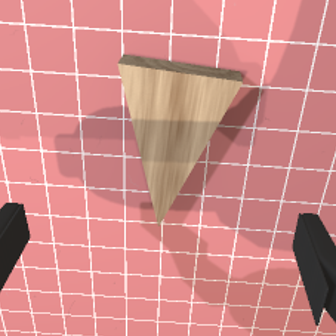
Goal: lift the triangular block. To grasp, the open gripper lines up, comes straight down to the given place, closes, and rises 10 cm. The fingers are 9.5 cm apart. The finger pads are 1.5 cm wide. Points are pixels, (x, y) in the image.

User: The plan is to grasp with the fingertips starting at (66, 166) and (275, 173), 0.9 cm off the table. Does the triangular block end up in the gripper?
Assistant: Yes
